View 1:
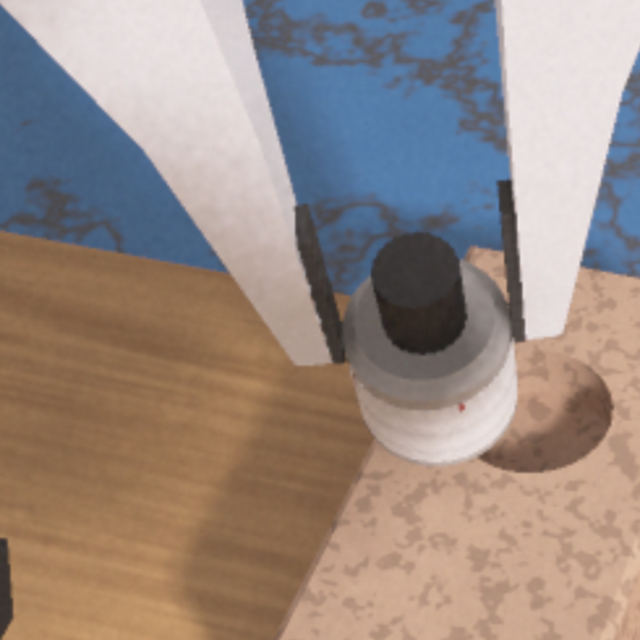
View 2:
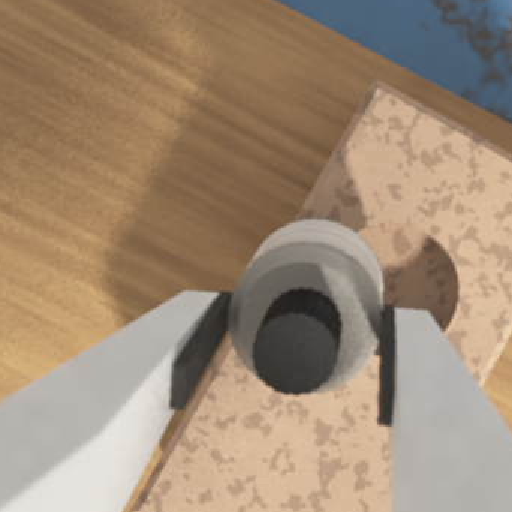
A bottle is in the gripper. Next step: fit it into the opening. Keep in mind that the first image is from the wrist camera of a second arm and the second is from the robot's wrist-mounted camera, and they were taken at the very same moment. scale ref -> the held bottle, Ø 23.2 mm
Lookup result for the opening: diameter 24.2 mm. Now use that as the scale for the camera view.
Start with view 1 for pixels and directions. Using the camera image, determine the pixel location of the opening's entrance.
(532, 409)
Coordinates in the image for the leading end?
(440, 402)
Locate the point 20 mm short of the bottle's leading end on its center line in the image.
(427, 333)
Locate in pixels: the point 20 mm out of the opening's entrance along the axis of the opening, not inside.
(525, 317)
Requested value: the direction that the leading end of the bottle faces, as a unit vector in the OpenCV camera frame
[0.07, 0.44, 0.89]
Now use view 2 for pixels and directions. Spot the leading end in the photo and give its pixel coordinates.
(316, 280)
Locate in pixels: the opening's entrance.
(392, 289)
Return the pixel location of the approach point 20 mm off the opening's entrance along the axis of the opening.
(397, 298)
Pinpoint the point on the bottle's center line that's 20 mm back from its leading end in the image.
(306, 316)
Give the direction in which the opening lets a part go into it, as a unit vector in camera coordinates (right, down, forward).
[-0.05, 0.08, 1.00]
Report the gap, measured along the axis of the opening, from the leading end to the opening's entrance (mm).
3.1
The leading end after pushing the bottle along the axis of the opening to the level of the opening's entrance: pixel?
(317, 279)
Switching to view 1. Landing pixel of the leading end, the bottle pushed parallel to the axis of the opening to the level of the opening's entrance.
(442, 416)
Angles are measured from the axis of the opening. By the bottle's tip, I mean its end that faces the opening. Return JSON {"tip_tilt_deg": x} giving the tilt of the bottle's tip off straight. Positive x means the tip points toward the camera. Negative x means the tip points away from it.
{"tip_tilt_deg": -13}
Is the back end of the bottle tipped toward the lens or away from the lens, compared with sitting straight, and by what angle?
Toward the lens, 13°
